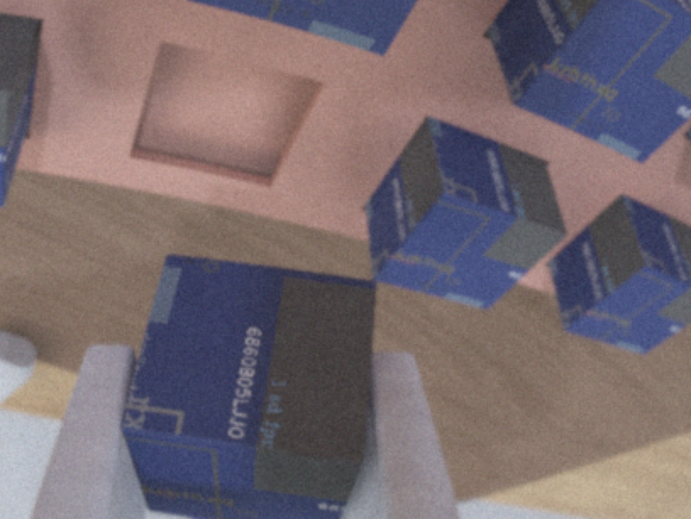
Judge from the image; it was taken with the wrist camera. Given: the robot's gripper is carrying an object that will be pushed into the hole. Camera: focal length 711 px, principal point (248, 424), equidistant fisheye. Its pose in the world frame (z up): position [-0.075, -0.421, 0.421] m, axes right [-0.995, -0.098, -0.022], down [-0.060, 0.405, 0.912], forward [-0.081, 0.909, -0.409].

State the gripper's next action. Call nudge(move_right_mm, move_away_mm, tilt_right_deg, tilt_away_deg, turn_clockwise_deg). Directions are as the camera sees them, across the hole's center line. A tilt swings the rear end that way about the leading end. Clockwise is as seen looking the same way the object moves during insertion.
nudge(-7.7, 0.6, 8, 3, 17)

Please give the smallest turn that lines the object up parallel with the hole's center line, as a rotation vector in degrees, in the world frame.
[-2, -8, 0]

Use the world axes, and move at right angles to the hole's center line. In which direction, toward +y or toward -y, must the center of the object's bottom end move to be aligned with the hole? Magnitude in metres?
+y, 0.001 m

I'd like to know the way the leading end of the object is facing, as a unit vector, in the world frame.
[-0.13, 0.04, -0.99]

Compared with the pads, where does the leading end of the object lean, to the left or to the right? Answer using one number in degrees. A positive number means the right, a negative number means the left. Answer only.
7

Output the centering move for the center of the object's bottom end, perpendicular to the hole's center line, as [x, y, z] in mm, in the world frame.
[7.6, 1.2, 0.0]
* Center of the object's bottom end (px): (267, 324)
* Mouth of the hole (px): (221, 120)
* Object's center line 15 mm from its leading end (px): (250, 428)
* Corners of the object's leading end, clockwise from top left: (167, 251), (377, 279), (349, 385), (181, 362)
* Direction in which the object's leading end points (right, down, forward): [0.15, -0.88, 0.45]
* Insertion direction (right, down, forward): [0.02, -0.91, 0.41]
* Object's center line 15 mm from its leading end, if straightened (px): (266, 432)
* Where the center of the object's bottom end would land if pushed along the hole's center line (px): (269, 118)
